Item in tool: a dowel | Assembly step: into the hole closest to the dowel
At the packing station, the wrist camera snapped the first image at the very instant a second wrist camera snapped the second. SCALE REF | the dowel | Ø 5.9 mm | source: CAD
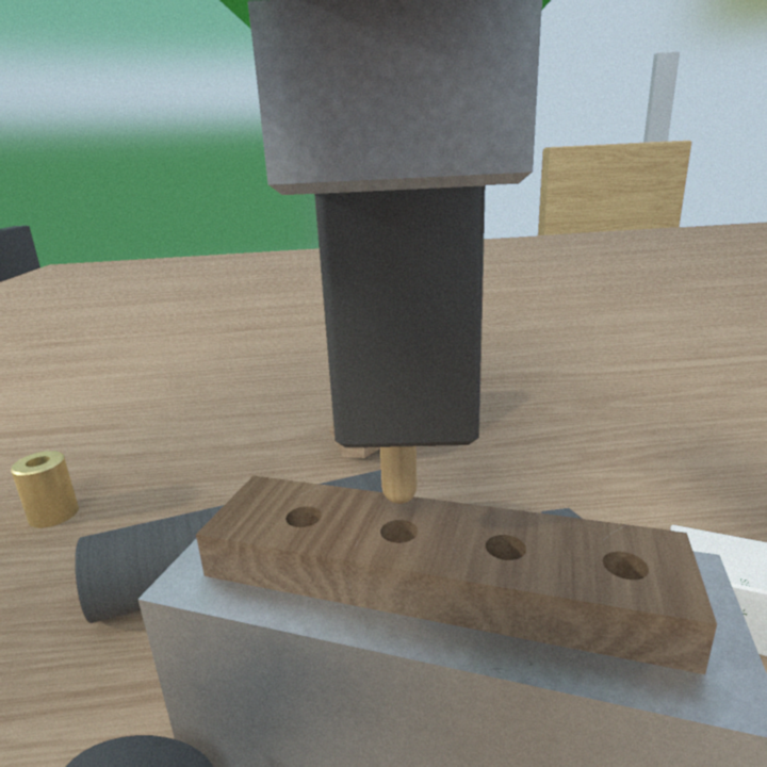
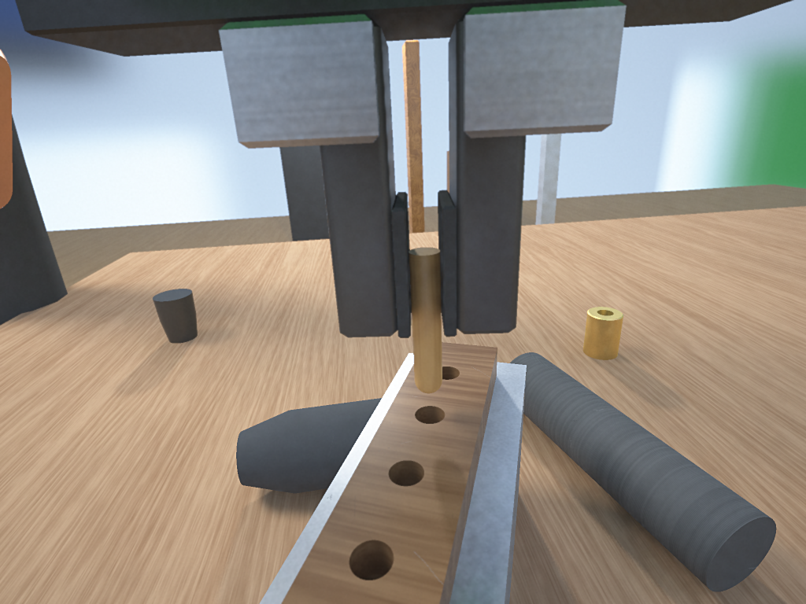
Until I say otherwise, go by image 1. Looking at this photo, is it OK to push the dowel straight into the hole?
Yes. It's lined up and straight, so push it straight in.
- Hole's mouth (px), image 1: (399, 531)
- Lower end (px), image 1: (400, 500)
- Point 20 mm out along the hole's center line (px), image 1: (395, 427)
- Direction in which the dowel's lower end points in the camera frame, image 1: [0.05, 0.93, 0.37]
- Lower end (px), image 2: (428, 391)
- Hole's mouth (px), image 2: (429, 414)
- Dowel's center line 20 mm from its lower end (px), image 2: (426, 304)
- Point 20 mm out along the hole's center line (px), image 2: (427, 332)
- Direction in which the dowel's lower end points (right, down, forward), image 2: [0.05, 0.93, 0.37]
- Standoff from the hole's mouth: 6.3 mm
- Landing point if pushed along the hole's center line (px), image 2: (429, 415)
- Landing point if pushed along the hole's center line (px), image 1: (401, 531)
